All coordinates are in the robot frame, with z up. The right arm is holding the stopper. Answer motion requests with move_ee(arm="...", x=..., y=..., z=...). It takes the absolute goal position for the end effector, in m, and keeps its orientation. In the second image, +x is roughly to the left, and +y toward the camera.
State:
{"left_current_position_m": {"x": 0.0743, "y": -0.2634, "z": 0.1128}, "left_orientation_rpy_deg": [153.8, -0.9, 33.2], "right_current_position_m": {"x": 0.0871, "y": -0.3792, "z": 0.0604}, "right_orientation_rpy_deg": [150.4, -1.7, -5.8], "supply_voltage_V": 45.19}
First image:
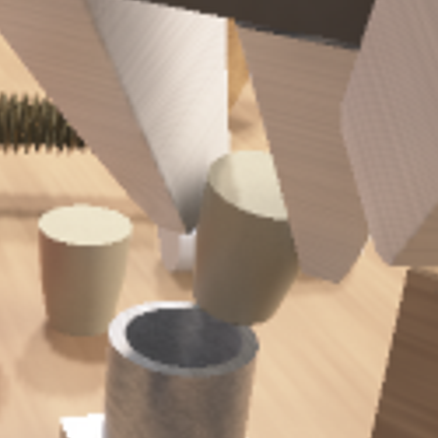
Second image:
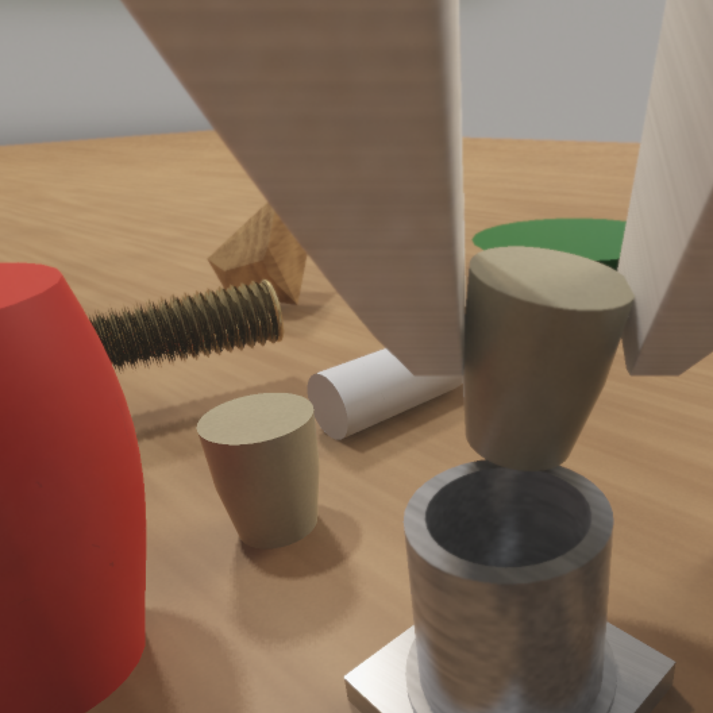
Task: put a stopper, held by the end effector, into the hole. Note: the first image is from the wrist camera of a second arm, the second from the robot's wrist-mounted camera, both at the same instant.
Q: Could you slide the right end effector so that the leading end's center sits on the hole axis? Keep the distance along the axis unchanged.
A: move_ee(arm="right", x=0.0910, y=-0.3630, z=0.0604)
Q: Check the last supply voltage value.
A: 45.19 V
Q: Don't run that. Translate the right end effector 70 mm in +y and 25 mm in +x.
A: move_ee(arm="right", x=0.1121, y=-0.3092, z=0.0604)
